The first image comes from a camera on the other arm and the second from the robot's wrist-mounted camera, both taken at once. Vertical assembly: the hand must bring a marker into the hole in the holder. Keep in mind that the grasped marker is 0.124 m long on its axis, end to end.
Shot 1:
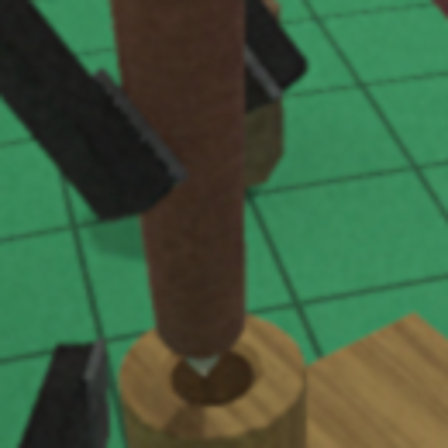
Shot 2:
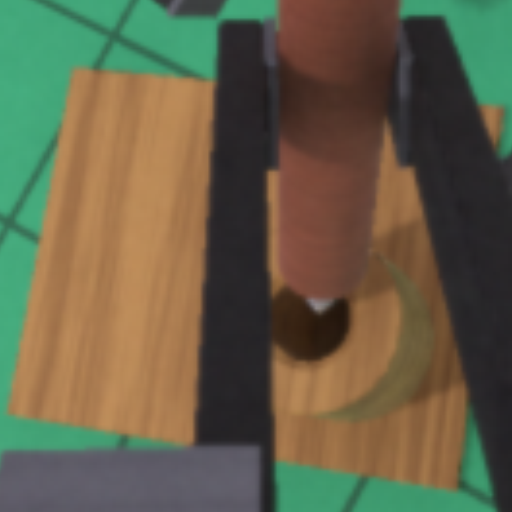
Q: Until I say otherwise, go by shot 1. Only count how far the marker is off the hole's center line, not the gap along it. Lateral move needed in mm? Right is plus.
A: 1.3 mm

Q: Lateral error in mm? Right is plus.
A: -1.3 mm

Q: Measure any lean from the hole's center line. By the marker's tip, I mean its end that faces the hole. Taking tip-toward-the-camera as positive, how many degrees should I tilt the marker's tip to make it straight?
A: 22 degrees

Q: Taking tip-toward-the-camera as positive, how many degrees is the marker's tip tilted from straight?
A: -22 degrees

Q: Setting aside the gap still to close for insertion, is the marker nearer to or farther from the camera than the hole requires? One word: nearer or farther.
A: nearer

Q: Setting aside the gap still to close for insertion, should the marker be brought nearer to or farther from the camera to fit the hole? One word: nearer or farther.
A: farther

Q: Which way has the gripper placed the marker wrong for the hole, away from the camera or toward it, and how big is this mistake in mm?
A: Toward the camera, 2.6 mm.
